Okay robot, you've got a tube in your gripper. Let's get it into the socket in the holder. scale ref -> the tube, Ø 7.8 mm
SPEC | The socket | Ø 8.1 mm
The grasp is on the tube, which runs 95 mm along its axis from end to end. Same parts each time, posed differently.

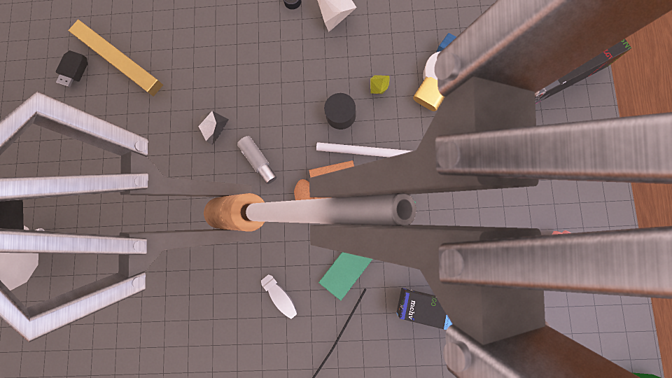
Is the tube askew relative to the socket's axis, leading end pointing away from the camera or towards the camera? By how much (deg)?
0°

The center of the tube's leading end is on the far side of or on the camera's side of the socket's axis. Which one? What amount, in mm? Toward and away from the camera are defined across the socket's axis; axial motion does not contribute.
0 mm

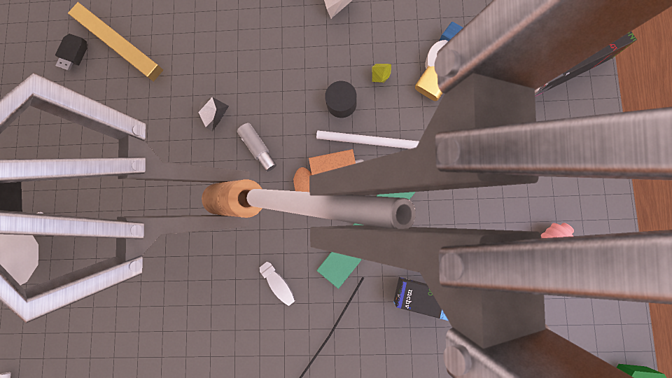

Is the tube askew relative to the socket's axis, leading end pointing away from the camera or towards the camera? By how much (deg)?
0°

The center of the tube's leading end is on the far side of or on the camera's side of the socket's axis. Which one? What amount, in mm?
far side, 1 mm

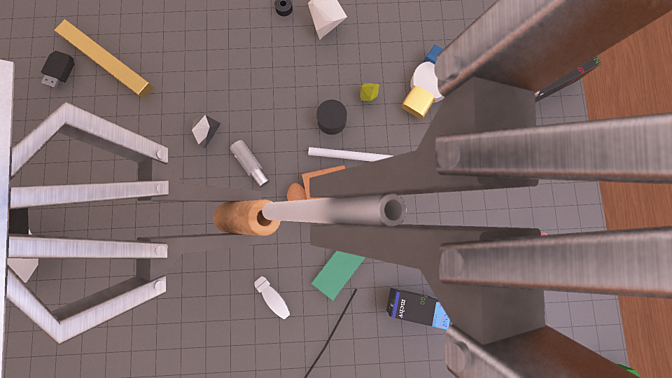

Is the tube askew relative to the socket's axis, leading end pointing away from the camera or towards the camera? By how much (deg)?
away, 10°

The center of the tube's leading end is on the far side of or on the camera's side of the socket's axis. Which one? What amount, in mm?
camera's side, 3 mm

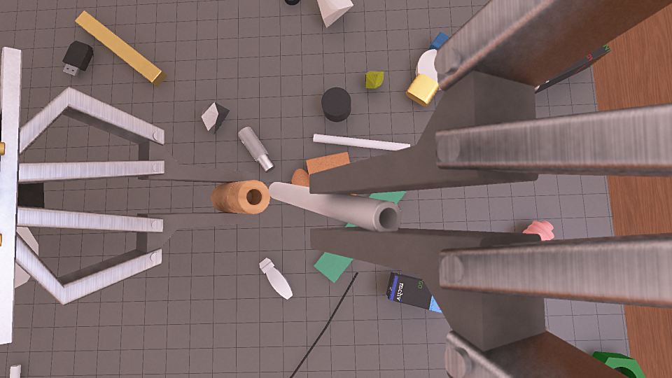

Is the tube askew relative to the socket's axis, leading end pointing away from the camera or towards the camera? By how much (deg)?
away, 10°

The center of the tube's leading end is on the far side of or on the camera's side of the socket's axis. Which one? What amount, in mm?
0 mm

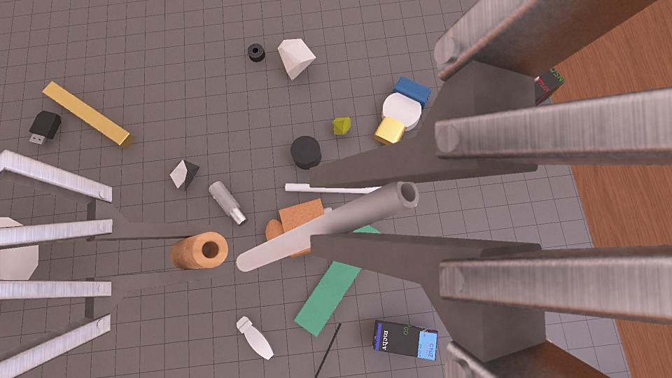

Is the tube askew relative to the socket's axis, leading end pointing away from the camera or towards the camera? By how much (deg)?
towards, 3°

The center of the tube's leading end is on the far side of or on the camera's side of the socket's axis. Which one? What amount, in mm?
far side, 4 mm

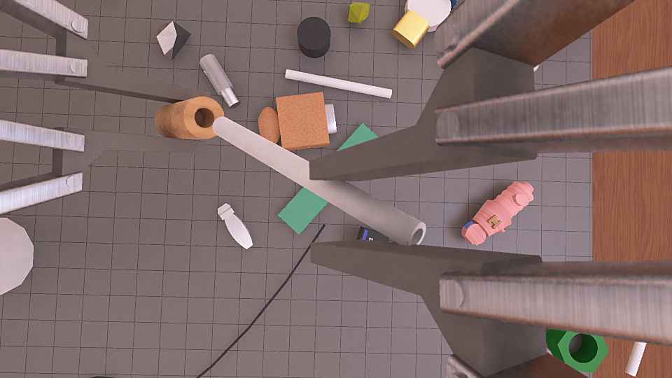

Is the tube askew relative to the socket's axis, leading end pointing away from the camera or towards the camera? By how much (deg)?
towards, 7°

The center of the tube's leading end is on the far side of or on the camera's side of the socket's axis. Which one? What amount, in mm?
far side, 3 mm

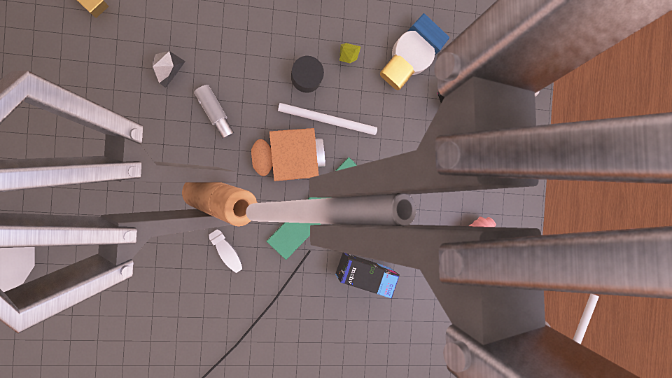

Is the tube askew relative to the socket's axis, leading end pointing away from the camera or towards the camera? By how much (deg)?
away, 15°

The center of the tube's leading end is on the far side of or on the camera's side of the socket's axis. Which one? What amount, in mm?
camera's side, 2 mm

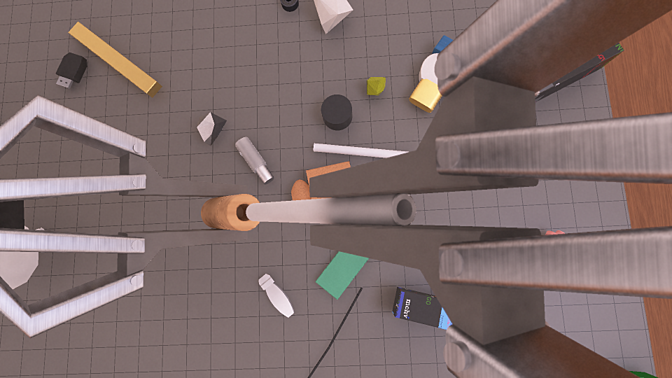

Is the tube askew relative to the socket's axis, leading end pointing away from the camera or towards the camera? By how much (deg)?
0°

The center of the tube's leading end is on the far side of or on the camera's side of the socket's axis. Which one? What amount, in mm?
0 mm
